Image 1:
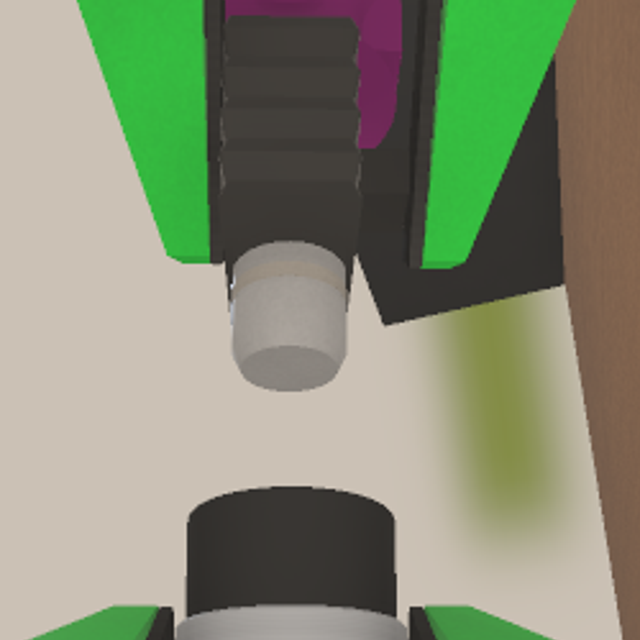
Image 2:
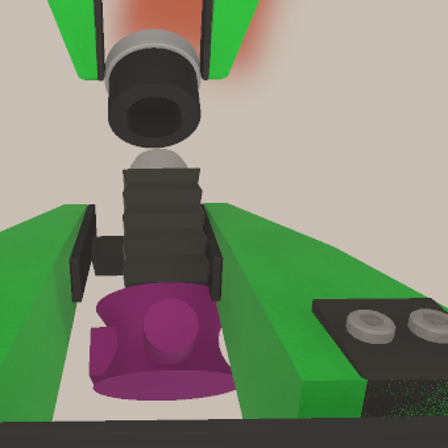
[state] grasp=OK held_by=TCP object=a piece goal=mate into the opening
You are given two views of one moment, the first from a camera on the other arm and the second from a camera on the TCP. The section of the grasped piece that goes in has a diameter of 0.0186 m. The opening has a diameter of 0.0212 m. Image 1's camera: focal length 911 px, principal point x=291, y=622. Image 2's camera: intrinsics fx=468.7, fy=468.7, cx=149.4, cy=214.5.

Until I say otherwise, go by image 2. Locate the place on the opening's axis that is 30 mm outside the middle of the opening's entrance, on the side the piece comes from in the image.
x=157, y=189

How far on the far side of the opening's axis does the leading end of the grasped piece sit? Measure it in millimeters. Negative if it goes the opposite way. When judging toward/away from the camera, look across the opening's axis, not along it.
-5.0

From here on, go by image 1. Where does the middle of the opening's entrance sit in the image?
x=291, y=521

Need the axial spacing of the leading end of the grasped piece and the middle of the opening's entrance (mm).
23.6 mm

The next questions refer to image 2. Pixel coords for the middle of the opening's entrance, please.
x=154, y=119

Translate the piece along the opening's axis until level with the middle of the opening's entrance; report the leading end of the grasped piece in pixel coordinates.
x=155, y=109

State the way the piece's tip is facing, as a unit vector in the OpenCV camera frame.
[-0.03, -0.86, 0.52]

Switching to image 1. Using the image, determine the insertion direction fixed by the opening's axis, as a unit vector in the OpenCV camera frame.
[0.00, 0.98, -0.20]

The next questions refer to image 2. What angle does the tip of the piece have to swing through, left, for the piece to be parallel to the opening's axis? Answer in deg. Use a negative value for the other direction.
0

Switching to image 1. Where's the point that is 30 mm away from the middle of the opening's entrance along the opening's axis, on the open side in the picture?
x=291, y=348

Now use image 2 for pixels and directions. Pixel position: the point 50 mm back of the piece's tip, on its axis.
x=164, y=315

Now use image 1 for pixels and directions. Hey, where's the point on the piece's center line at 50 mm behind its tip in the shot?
x=289, y=99

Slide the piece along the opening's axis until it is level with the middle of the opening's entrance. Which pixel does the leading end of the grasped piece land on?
x=289, y=511

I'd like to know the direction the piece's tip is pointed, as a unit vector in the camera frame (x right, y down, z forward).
[0.00, 0.98, -0.20]

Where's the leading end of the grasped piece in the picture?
x=289, y=370

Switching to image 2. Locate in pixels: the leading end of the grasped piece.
x=158, y=164
